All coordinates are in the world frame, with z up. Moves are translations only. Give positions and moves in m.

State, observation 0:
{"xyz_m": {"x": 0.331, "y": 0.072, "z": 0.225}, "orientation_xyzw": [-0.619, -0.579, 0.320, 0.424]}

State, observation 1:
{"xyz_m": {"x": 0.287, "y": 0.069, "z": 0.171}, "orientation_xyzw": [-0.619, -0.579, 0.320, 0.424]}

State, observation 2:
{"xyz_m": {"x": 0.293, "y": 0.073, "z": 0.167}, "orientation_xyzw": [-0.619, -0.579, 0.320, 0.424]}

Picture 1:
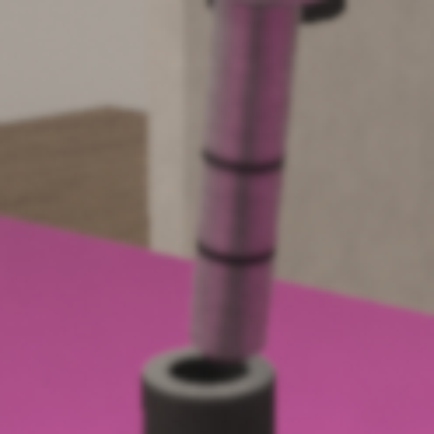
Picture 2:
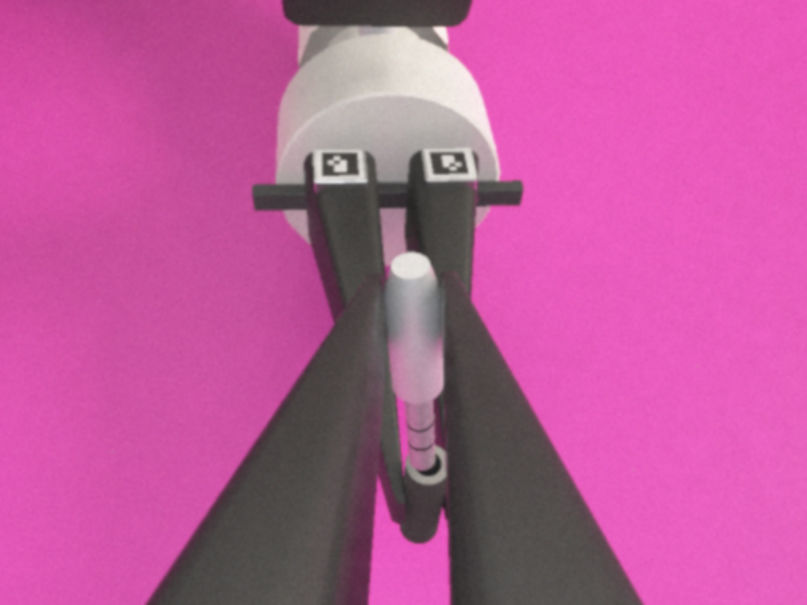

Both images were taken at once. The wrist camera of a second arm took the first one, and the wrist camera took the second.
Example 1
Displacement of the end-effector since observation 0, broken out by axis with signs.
{"x": -0.038, "y": 0.001, "z": -0.058}
